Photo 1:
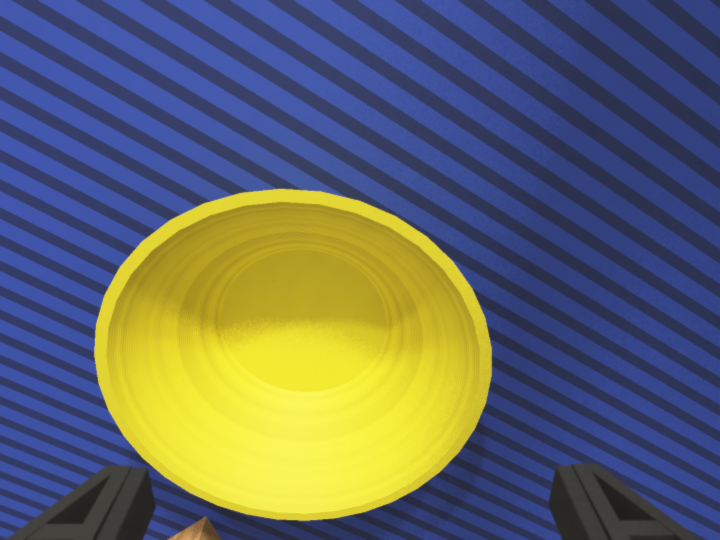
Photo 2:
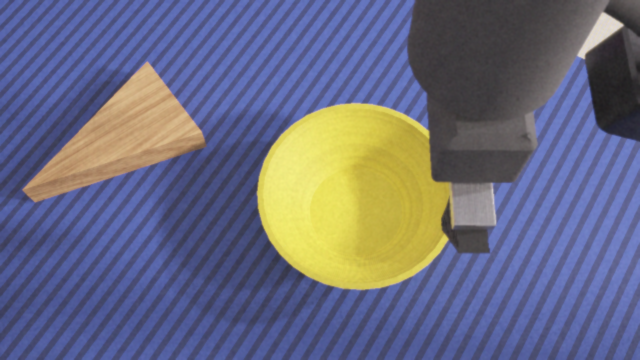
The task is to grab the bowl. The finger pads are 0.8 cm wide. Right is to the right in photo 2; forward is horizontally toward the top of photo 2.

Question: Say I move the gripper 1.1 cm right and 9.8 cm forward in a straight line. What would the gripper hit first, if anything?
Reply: Nothing
